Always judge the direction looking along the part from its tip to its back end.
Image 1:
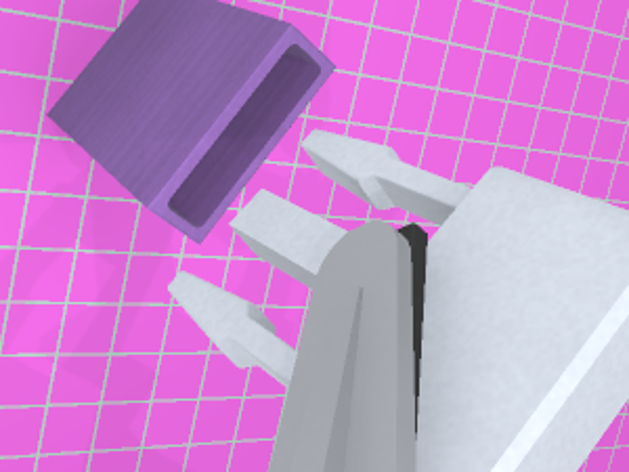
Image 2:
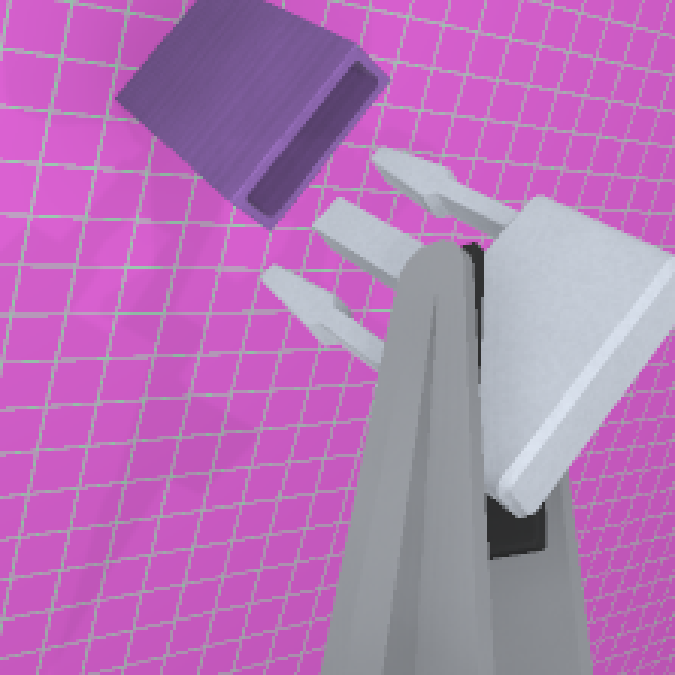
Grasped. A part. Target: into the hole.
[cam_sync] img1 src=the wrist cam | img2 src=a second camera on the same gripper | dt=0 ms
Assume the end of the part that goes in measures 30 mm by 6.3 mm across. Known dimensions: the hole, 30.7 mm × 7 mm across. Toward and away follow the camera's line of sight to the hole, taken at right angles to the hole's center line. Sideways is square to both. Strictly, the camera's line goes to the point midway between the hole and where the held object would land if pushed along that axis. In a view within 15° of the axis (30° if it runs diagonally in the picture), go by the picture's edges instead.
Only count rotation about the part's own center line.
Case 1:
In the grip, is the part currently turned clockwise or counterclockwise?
counterclockwise

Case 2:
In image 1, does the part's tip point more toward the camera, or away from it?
away
